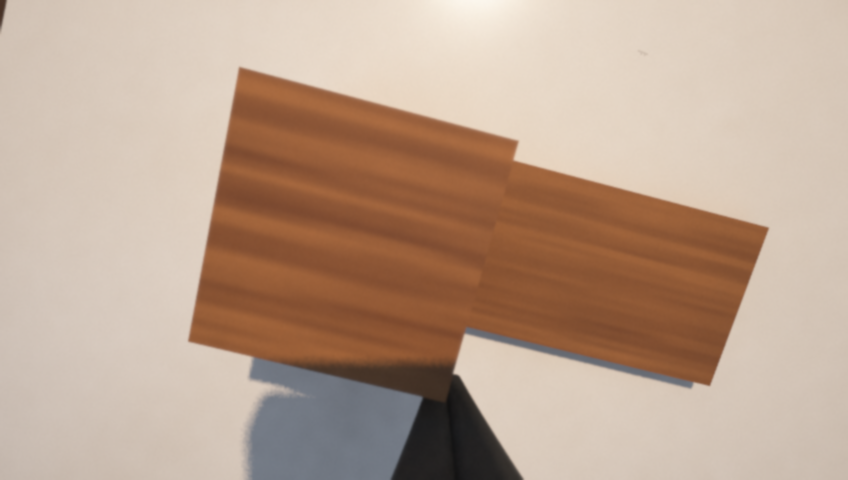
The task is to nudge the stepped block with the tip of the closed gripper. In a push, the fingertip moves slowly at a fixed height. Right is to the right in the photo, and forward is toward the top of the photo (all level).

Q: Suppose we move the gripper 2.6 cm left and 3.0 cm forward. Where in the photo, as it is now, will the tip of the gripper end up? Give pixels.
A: [354, 294]

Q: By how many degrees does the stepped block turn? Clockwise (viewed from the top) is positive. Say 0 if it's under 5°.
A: 17
